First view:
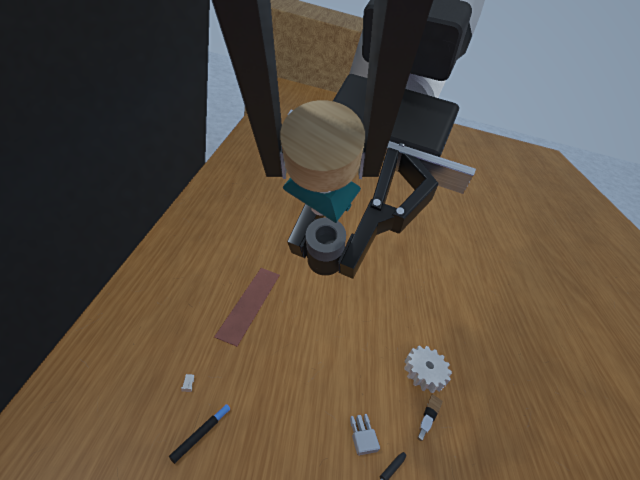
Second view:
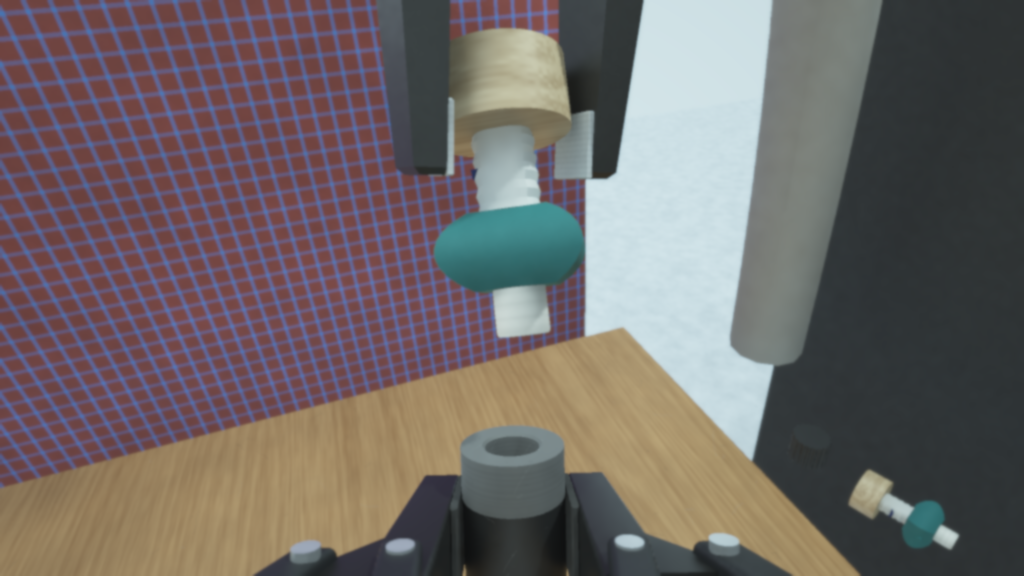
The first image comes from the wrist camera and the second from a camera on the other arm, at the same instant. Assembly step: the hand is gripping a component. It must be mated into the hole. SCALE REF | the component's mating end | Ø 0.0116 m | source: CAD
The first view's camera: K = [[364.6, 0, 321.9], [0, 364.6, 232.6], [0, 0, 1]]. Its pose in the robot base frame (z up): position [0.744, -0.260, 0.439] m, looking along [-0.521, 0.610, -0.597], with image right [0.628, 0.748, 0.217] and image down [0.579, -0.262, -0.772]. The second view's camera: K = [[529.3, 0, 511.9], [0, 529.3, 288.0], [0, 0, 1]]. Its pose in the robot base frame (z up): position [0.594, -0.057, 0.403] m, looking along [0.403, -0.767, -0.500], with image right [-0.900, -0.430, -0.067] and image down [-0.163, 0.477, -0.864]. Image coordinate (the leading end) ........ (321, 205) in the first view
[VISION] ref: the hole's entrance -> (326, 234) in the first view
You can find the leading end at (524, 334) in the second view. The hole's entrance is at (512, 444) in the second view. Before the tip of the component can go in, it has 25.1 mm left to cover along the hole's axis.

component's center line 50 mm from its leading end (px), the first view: (322, 150)
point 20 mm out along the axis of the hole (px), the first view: (326, 215)
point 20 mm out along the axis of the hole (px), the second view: (509, 356)
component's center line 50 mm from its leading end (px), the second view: (499, 110)
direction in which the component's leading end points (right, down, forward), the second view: [0.11, 0.99, -0.05]
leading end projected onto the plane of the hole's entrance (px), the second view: (527, 445)
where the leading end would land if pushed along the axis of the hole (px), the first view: (321, 231)

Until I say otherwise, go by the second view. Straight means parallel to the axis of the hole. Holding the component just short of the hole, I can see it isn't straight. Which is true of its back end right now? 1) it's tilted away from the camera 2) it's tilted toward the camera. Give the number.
1

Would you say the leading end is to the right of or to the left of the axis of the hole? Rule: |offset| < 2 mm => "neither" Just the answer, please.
right

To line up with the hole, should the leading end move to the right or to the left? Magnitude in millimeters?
left, 3 mm

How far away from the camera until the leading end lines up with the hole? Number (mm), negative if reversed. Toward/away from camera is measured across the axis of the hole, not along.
1

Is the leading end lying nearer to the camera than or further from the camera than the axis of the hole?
nearer
